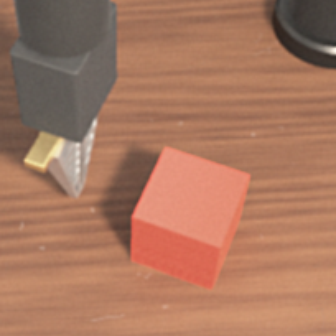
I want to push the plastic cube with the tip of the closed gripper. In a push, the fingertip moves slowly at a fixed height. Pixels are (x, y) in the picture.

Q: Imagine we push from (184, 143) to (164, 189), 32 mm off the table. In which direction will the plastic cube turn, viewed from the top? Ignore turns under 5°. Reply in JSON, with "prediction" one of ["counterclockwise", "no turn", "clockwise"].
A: {"prediction": "counterclockwise"}
